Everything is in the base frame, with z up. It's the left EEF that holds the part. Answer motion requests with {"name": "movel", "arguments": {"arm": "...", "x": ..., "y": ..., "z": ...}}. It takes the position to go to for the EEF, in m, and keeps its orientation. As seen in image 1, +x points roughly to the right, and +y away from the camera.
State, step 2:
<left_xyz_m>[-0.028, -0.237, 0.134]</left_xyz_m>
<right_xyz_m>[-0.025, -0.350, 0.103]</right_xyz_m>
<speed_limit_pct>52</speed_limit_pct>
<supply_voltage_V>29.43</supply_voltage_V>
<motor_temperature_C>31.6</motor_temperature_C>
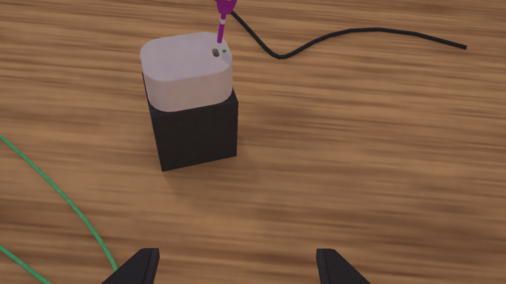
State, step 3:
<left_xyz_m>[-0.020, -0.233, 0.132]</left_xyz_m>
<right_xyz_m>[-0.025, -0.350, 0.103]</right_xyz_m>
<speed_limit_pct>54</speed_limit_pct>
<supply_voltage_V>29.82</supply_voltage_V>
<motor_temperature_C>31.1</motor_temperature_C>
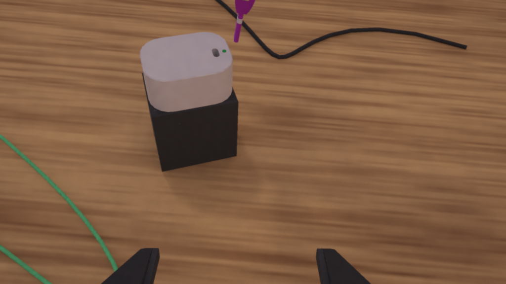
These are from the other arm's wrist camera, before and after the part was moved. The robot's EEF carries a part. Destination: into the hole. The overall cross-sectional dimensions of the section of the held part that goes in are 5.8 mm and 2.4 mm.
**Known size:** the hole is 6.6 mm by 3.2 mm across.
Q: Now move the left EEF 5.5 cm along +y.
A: {"name": "movel", "arguments": {"arm": "left", "x": -0.020, "y": -0.178, "z": 0.132}}
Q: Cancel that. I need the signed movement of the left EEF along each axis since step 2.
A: [0.008, 0.004, -0.002]
